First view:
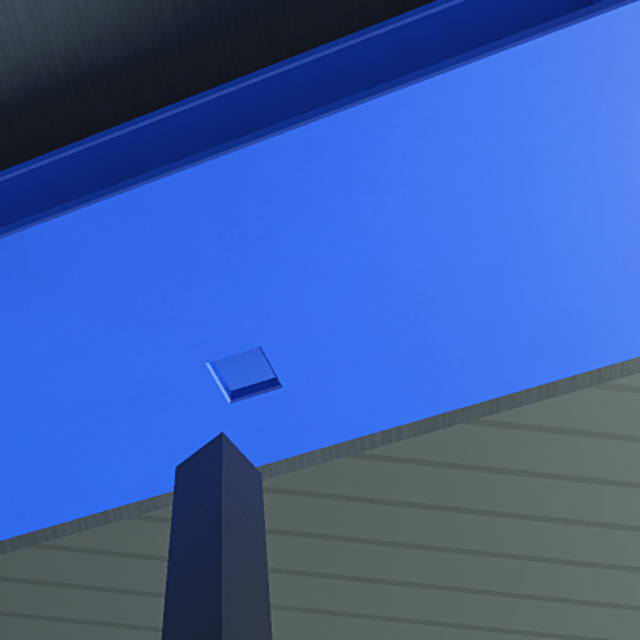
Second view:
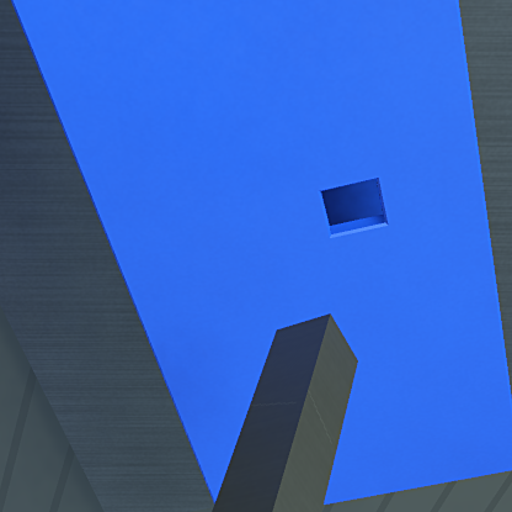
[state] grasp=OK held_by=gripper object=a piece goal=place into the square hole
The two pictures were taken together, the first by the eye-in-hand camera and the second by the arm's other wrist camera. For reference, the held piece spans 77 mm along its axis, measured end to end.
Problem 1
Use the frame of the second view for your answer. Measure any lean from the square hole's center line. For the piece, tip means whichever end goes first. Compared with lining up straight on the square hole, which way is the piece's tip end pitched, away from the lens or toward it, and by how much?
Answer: Away from the lens, 7.7°
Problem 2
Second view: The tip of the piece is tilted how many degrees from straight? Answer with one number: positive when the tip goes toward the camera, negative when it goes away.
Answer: -7.7°
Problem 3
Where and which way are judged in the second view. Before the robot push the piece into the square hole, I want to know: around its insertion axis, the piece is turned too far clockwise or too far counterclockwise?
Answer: Too far counterclockwise
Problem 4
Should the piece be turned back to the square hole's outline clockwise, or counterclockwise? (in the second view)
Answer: clockwise
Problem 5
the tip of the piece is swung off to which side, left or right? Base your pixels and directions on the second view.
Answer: right
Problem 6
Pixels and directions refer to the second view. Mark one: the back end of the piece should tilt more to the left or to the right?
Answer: right
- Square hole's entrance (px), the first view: (244, 375)
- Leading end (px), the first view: (218, 470)
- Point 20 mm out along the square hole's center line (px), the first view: (243, 465)
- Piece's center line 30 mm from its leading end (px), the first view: (217, 602)
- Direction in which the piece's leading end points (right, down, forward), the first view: [0.02, -0.31, 0.95]
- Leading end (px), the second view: (317, 345)
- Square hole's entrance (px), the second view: (353, 208)
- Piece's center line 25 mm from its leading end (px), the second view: (278, 474)
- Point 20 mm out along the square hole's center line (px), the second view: (372, 290)
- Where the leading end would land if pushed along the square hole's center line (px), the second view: (298, 219)
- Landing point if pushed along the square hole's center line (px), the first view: (224, 335)
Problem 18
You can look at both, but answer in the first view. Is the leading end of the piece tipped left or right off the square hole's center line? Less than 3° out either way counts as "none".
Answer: none
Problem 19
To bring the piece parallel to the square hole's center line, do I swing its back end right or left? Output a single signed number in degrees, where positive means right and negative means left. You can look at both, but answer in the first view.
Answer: -1.2
